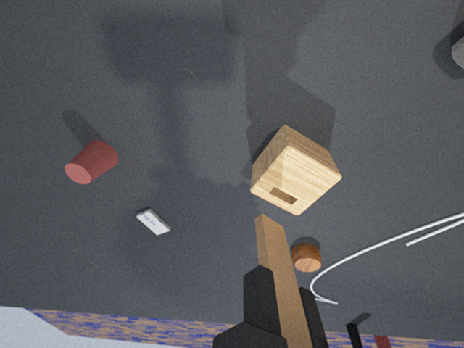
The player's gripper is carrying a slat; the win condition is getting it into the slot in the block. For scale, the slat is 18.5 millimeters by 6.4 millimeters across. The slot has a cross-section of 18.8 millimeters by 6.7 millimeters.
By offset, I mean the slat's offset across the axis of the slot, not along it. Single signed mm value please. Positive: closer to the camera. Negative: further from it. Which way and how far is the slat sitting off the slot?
-7
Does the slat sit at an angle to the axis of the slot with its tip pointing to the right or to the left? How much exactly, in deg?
6° left
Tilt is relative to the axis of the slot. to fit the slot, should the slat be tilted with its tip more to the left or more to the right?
right
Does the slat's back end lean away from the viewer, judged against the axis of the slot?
No
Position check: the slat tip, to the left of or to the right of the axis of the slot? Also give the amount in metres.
0.010 m left
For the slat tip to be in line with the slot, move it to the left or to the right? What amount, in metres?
0.010 m right
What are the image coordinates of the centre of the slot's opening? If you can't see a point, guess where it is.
[283, 196]
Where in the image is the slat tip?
[269, 222]
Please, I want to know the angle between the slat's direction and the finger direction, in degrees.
1
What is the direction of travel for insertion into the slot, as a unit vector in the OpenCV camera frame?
[0.12, -0.57, 0.81]
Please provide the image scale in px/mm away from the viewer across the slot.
1.1
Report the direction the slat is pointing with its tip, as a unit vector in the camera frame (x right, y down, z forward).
[0.03, -0.53, 0.85]
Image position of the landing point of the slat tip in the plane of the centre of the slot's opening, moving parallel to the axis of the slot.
[268, 204]
